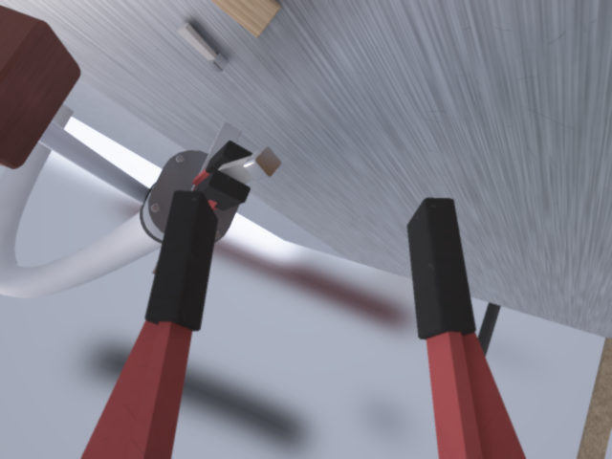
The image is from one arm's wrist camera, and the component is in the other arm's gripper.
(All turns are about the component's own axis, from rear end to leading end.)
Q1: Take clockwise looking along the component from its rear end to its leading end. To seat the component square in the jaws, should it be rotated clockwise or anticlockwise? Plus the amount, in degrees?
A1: clockwise, 18°

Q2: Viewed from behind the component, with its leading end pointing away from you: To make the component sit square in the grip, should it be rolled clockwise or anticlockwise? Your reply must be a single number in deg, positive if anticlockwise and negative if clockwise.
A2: -18

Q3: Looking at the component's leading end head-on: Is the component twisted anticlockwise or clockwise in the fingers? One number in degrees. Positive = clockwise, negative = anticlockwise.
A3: +18

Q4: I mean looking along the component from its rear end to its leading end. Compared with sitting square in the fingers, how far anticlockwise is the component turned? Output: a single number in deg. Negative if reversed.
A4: +18
